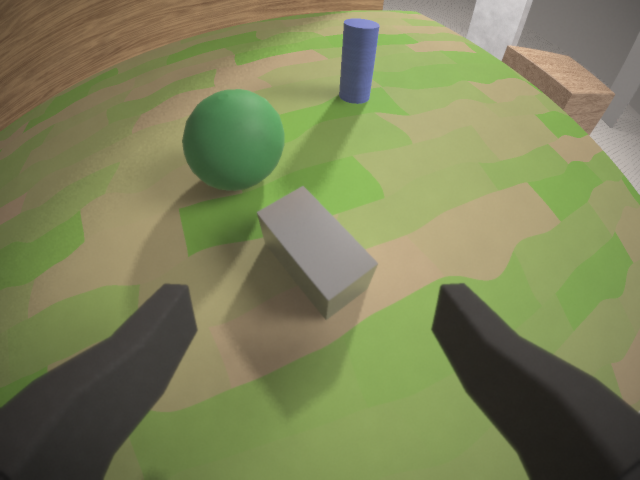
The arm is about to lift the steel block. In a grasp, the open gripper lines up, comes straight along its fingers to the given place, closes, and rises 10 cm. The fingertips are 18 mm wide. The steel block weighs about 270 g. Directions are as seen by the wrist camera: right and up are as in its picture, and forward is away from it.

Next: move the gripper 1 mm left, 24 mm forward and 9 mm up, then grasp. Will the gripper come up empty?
Yes.
